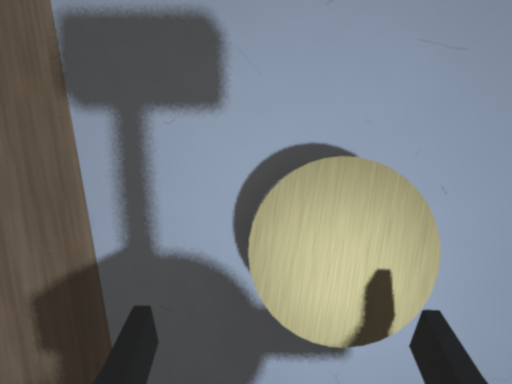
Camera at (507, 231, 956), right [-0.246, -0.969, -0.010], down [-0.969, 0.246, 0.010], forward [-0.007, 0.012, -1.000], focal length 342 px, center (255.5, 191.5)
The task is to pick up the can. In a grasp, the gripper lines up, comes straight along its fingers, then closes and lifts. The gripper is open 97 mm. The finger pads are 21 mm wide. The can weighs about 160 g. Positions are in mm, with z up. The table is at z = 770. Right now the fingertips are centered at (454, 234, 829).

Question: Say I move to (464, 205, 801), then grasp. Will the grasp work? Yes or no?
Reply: Yes
